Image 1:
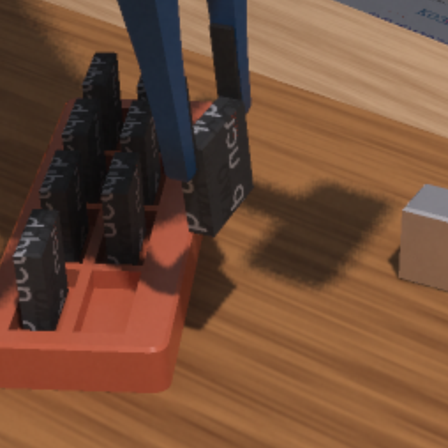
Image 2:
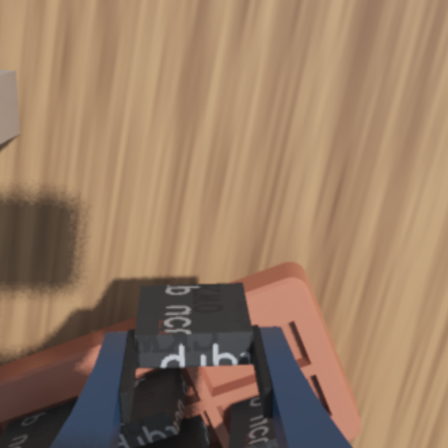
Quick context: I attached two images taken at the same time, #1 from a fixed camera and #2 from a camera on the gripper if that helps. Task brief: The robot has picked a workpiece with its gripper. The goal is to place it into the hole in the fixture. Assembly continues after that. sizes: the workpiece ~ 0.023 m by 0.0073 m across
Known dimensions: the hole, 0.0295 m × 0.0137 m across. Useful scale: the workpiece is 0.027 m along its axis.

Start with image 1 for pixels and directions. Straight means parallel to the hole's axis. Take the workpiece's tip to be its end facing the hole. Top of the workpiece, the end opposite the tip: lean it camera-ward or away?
Away
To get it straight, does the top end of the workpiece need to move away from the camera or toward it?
Away
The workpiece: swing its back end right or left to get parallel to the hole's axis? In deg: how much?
right, 4°
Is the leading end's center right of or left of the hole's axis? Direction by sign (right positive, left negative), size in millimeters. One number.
+31.5
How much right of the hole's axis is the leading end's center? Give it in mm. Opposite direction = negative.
+31.5
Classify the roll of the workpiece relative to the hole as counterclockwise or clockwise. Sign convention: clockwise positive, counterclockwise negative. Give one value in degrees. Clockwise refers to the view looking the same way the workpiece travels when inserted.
+21
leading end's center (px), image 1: [222, 211]
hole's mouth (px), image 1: [108, 301]
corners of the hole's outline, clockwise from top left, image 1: [92, 270], [141, 271], [124, 333], [72, 332]
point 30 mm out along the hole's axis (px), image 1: [98, 204]
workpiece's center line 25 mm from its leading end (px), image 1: [211, 128]
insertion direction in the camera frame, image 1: [-0.02, 0.79, 0.61]
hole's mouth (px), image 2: [251, 359]
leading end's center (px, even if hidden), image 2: [192, 297]
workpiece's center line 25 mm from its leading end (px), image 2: [194, 346]
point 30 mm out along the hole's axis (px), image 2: [249, 415]
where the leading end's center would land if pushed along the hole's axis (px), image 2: [201, 259]
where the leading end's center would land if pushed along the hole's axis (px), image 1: [225, 301]
